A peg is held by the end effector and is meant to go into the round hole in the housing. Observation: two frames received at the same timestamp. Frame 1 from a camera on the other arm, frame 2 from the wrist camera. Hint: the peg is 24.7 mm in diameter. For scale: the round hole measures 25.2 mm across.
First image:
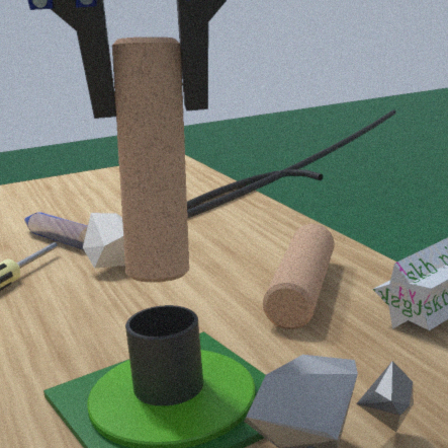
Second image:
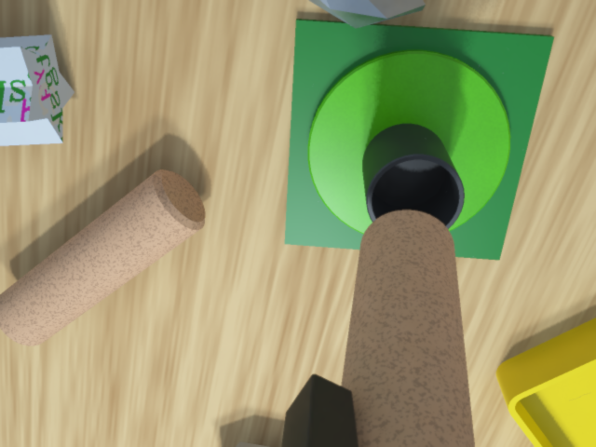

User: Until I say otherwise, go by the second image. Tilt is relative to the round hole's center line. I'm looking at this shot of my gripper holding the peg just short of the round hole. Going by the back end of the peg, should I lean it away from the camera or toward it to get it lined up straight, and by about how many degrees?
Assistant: Toward the camera, 3°
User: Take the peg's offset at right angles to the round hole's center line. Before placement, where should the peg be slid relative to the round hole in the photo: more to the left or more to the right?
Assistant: It should be slid more to the right.
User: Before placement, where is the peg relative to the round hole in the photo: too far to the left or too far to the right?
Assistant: It's too far to the left.
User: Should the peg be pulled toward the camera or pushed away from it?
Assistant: pulled
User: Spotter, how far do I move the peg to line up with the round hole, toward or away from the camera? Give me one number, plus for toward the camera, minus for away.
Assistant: +4.6 mm
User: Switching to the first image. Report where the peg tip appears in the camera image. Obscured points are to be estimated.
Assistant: (157, 274)
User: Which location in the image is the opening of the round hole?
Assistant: (161, 320)
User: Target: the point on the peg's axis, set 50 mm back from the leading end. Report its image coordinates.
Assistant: (151, 145)
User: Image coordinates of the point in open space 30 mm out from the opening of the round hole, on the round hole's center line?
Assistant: (154, 248)
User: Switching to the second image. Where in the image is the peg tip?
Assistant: (406, 245)
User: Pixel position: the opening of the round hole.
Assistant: (415, 200)
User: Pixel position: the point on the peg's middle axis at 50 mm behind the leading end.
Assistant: (404, 386)
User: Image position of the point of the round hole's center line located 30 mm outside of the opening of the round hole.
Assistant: (430, 251)
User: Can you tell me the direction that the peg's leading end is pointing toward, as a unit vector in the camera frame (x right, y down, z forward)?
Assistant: [0.17, -0.52, 0.83]
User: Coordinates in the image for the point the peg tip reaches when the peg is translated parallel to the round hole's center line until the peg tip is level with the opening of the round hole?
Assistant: (400, 218)
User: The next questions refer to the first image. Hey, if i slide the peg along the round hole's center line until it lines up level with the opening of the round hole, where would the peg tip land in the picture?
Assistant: (161, 312)
